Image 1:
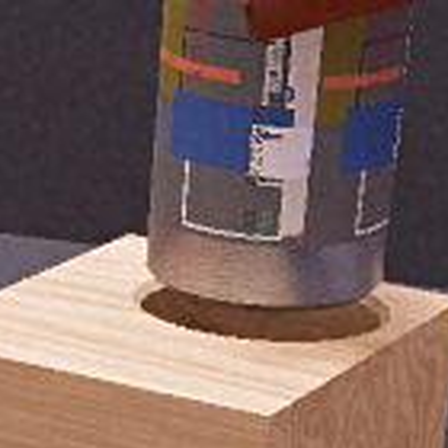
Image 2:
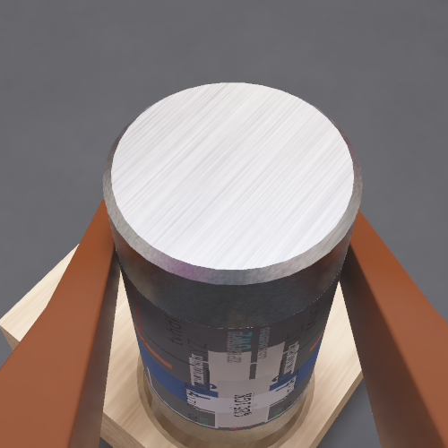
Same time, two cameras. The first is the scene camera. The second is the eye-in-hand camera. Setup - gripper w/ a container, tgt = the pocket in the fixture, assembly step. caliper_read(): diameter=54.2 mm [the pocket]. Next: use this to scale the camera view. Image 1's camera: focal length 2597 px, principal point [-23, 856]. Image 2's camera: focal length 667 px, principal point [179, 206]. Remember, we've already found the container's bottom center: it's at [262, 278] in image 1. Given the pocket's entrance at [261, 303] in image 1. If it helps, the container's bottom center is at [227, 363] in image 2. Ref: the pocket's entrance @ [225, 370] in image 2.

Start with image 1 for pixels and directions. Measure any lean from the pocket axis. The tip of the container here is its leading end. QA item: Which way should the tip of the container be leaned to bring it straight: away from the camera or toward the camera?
The tip should be leaned 2° toward the camera.

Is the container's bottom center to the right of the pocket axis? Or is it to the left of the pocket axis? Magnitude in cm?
Left, 0.03 cm

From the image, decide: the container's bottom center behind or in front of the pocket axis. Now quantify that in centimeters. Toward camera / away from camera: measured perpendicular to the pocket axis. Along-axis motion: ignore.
Behind, 0.04 cm
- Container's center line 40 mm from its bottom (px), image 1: [279, 97]
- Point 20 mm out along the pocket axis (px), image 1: [270, 215]
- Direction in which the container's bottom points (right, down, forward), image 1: [-0.04, 0.87, 0.49]
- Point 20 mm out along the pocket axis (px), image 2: [227, 345]
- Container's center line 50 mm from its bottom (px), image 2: [228, 285]
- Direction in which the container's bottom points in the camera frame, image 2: [0.05, 0.59, 0.80]
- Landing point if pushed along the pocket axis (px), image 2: [226, 370]
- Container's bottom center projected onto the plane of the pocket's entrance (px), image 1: [260, 303]
